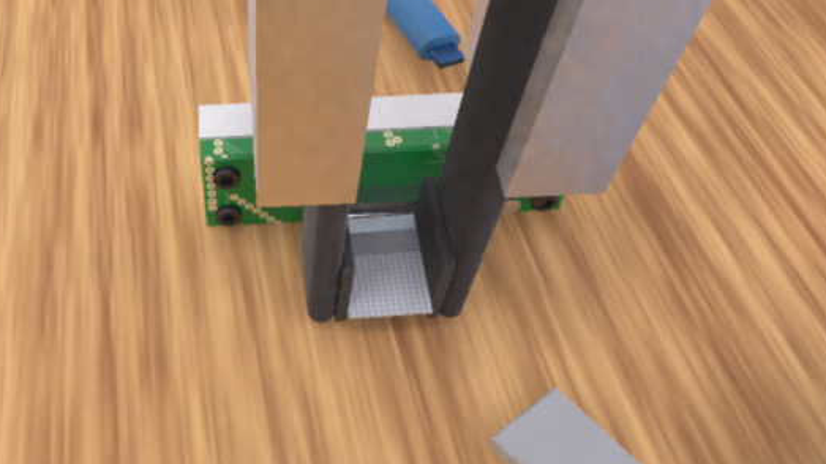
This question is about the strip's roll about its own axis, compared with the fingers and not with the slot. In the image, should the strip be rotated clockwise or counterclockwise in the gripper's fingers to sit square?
clockwise
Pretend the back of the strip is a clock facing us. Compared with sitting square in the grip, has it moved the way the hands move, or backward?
It has moved backward, 4°.
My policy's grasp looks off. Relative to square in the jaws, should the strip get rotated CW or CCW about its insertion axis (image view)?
CW
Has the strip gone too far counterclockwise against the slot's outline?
Yes
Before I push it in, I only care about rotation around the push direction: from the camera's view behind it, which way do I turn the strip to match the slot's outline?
Clockwise
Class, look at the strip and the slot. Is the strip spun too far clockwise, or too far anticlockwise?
anticlockwise
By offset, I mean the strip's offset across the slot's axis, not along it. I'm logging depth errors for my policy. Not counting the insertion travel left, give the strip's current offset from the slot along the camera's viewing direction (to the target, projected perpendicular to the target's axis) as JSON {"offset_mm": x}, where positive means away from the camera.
{"offset_mm": -0.9}
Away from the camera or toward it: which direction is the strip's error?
Toward the camera.
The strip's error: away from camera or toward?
Toward the camera.
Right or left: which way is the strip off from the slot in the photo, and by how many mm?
Left, 3.0 mm
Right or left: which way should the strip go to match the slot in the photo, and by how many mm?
Right, 3.0 mm
